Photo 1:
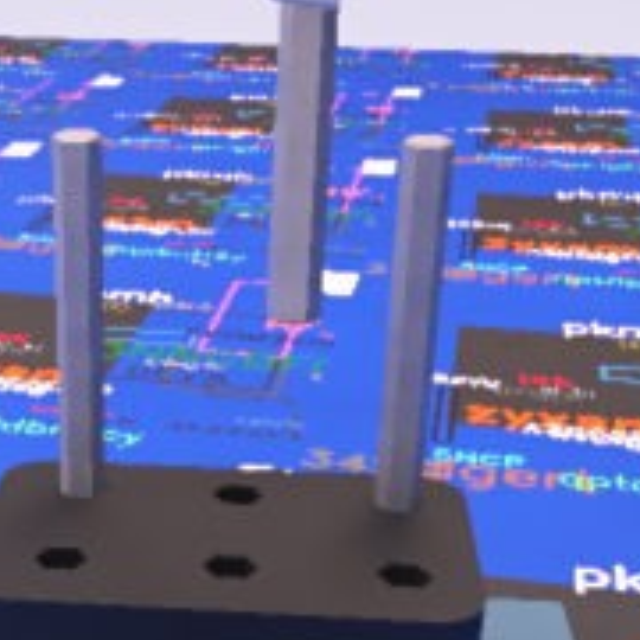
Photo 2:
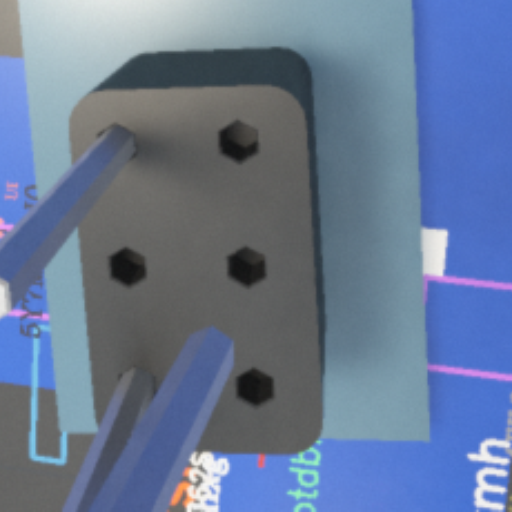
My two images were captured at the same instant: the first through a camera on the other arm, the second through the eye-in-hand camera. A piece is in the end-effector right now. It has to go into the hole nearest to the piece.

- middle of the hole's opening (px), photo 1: (231, 565)
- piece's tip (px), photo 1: (293, 320)
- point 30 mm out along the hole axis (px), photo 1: (237, 379)
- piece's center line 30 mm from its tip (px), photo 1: (304, 95)
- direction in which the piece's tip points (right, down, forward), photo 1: [-0.01, 0.94, 0.33]
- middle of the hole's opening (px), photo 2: (246, 267)
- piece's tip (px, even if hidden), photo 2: (212, 347)
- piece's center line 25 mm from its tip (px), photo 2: (149, 471)
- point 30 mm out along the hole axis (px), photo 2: (225, 357)
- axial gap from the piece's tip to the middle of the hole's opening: 39 mm
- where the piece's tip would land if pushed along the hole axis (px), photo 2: (244, 231)
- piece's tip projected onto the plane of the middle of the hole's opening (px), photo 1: (280, 567)
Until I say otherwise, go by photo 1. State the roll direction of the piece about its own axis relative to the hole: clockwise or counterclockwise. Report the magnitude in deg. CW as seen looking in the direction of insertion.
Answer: clockwise, 3°
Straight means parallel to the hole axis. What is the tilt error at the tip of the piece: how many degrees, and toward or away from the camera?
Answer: 8° toward the camera
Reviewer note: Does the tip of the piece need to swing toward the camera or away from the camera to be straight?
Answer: The tip needs to swing 8° away from the camera.
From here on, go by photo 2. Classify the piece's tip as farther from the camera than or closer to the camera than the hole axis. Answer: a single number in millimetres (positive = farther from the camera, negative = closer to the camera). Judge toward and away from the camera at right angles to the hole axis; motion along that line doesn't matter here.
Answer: -7
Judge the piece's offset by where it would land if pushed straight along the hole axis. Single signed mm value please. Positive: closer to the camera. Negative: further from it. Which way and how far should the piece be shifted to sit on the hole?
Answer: -7
